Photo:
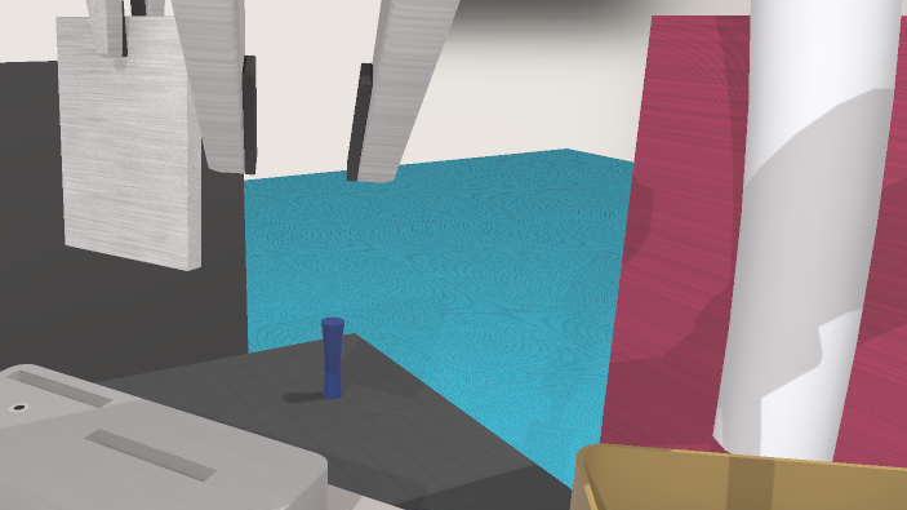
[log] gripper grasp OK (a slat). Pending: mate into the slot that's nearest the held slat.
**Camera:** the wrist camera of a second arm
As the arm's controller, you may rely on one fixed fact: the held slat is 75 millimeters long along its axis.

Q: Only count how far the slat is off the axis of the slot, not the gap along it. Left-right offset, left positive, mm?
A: 1.2 mm

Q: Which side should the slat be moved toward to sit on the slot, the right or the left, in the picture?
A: right

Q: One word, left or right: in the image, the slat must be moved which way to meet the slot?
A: right

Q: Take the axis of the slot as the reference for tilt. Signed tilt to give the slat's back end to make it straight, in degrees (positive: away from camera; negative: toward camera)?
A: -3°

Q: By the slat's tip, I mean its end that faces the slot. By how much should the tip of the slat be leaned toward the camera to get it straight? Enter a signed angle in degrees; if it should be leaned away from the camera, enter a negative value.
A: -3°

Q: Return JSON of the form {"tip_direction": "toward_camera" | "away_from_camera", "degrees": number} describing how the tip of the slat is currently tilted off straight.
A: {"tip_direction": "toward_camera", "degrees": 3}

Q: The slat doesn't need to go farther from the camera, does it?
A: Yes, it does.

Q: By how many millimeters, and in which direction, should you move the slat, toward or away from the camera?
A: 1.5 mm away from the camera

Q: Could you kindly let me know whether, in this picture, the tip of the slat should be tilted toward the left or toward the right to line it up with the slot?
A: The tip should be tilted toward the right.

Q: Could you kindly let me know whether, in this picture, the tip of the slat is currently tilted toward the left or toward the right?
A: The tip is tilted toward the left.
